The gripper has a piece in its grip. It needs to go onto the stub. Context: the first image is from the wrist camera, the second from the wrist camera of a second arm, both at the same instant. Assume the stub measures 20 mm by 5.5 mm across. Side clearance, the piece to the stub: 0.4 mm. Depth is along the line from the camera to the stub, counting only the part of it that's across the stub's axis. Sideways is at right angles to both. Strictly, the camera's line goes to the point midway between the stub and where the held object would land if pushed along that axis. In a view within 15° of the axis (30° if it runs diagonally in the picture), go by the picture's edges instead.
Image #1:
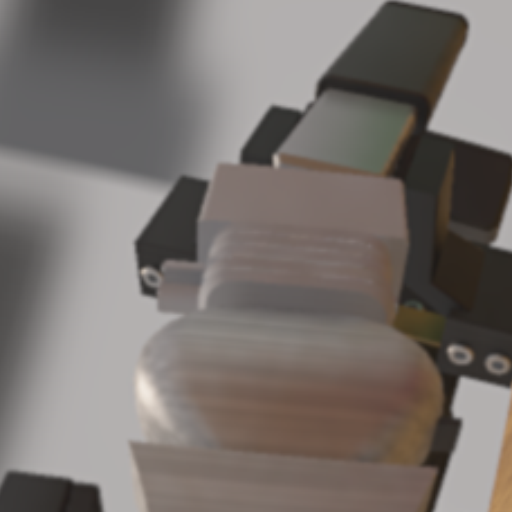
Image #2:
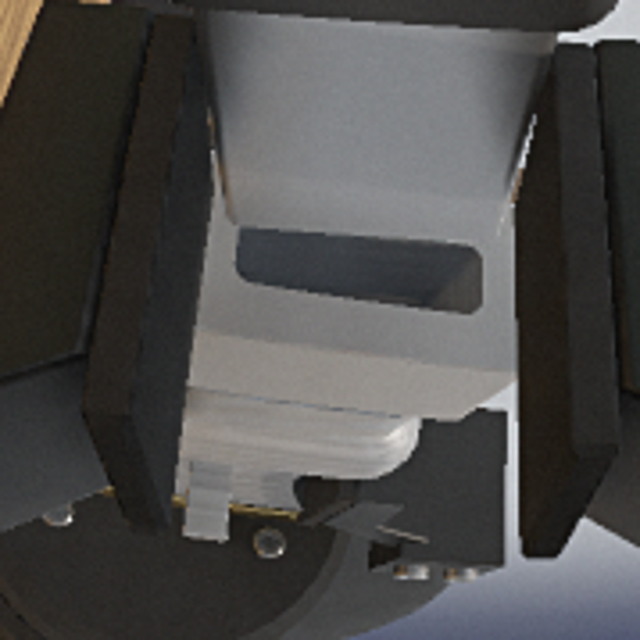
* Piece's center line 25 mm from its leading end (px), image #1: (296, 303)
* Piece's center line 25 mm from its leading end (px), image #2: (294, 344)
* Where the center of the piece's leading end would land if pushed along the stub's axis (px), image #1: (324, 180)
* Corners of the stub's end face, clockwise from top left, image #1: (278, 161), (375, 183), (372, 198), (277, 177)

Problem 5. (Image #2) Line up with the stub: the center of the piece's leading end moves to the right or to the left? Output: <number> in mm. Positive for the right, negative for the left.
-0.2
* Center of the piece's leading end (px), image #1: (305, 211)
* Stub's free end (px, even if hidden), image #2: (363, 208)

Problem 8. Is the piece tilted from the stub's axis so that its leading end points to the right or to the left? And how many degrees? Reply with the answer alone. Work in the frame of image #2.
Right, 14°
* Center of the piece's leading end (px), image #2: (362, 264)
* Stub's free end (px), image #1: (325, 179)
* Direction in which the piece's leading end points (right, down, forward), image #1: [0.02, -0.64, 0.77]
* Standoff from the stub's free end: 11.3 mm
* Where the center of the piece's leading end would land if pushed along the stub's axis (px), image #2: (365, 211)

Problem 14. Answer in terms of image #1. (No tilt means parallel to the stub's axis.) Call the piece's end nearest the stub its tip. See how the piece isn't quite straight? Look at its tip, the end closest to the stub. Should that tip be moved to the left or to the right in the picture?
Right

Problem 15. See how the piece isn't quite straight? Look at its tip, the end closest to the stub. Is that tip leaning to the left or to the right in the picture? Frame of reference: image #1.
Left
